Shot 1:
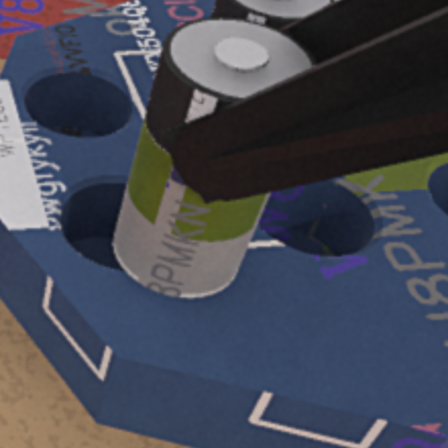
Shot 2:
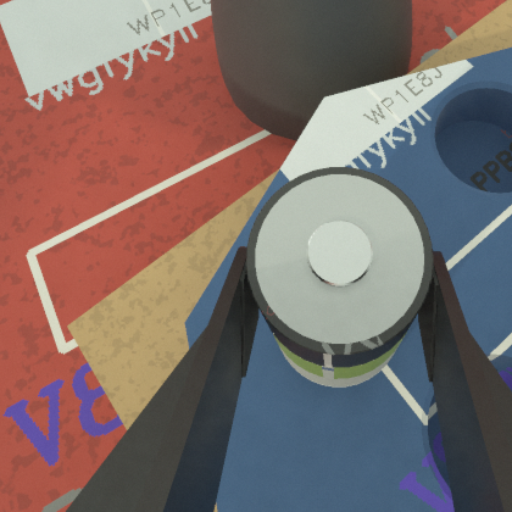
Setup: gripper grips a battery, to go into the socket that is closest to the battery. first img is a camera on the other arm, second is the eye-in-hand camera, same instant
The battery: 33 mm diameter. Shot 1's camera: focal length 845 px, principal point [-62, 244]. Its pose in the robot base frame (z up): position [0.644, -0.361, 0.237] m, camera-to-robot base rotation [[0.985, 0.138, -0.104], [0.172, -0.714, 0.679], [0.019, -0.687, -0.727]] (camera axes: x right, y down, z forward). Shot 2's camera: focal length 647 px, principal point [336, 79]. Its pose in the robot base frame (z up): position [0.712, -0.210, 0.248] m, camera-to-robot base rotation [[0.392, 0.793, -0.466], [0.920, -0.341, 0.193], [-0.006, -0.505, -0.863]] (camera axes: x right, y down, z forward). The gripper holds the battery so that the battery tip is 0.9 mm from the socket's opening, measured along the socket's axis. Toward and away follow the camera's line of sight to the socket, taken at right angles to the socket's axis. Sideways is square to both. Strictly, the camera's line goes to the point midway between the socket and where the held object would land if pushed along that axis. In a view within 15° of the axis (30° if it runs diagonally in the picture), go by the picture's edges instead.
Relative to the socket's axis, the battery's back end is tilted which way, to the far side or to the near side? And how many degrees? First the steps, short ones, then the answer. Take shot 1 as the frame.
If it were straight, the battery would be seen about 46° from end-on
It's seen about 46° from end-on
Its back end leans 46 - 46 = 0°
So: 0 degrees
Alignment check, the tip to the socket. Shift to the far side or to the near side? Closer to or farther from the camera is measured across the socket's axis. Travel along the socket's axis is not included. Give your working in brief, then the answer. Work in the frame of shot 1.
Shot 1: tip at [175, 251], socket at [123, 220]
Shot 2: tip at [338, 316], socket at [352, 252]
Let g be the gap along the axis, d the offset away from shot 1's camera, and s the offset to the right in shot 1
s ≈ 15.4 mm
In shot 1 it looks -4.8 mm out along the axis: 0.73 g + 0.69 d - 0.03 s = -4.8
In shot 2 it looks -2.6 mm across the axis (right is positive): 0.96 d + 0.28 s = -2.6
Solving: g = 0.9 mm, d = -7.2 mm
So: Far side
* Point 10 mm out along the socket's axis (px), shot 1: [129, 194]
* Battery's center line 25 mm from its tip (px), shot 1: [198, 181]
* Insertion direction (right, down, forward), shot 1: [-0.02, 0.69, 0.73]
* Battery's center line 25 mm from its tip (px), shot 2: [338, 296]
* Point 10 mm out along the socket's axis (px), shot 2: [353, 242]
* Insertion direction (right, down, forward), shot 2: [0.01, 0.50, 0.86]
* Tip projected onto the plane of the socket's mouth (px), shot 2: [338, 317]
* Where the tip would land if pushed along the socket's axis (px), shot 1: [174, 253]
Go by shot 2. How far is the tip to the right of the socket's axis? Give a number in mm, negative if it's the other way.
-3.8
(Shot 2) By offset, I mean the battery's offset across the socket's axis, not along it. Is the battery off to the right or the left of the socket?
It's off to the left.
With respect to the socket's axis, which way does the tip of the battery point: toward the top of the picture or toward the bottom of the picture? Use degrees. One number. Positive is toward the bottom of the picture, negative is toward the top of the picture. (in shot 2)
0
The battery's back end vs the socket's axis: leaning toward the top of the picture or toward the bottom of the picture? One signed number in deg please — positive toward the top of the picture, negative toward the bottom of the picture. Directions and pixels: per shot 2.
0
